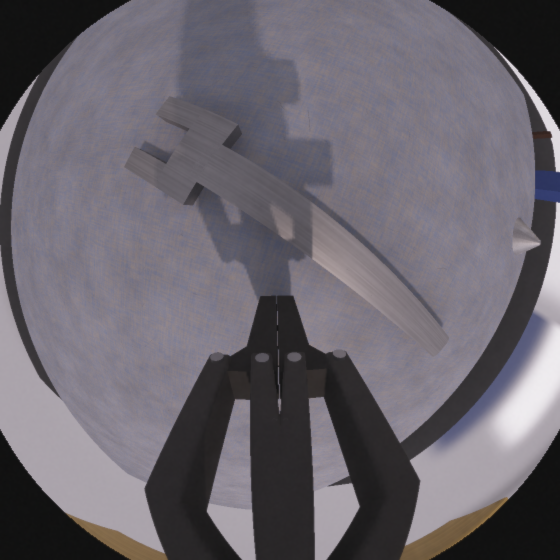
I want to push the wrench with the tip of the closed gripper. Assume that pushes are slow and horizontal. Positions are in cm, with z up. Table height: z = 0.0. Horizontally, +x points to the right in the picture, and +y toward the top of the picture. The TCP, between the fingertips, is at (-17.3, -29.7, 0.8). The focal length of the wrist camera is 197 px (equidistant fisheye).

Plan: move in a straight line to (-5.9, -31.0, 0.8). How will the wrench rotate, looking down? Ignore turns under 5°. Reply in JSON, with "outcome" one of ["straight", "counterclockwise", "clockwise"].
{"outcome": "counterclockwise"}

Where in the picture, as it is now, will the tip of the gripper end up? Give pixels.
(422, 315)

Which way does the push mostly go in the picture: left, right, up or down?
right
